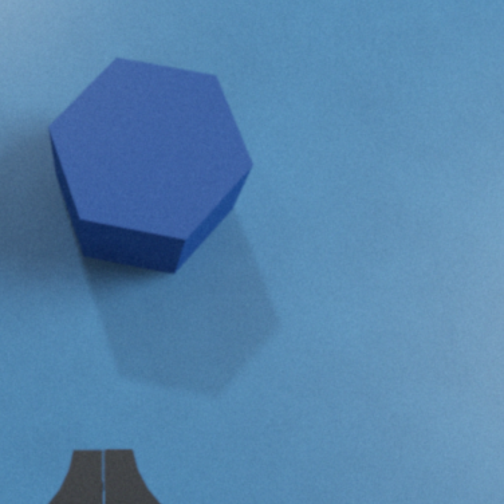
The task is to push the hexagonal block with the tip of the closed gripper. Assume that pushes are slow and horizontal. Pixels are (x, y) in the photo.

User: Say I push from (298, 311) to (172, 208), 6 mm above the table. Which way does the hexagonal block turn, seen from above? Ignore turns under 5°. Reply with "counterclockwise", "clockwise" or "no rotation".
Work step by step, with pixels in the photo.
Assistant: In the photo, it goes mostly left.
The center of mass is at (146, 170). Projected to the push's height, it's at (144, 186).
The push's line passes through the center of mass.
Pushing left, through the center of mass, slides it with almost no turn.
Answer: no rotation
